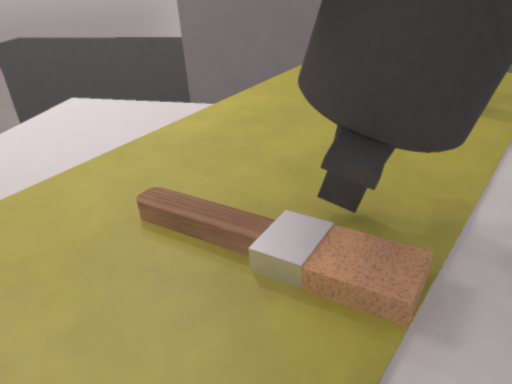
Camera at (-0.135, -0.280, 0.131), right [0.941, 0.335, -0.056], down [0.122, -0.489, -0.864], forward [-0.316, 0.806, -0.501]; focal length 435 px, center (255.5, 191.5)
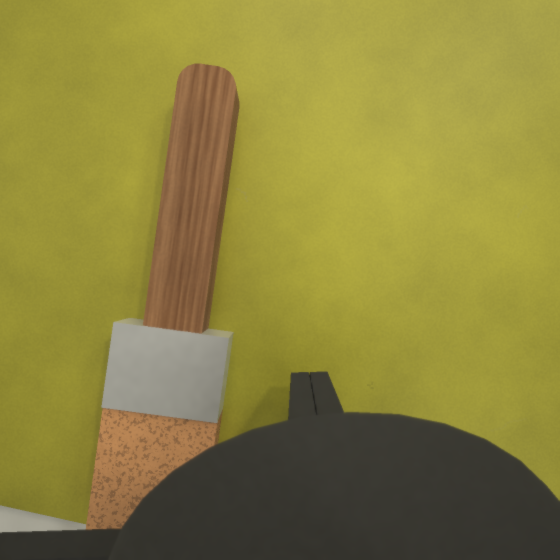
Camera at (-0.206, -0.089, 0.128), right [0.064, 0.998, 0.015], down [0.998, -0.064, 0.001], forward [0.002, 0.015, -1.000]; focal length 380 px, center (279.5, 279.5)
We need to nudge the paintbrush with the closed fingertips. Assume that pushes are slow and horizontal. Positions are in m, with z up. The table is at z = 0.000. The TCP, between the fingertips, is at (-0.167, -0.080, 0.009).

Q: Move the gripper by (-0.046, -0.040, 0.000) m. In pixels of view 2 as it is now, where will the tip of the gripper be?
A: (172, 263)

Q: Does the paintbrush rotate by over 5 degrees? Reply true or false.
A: true
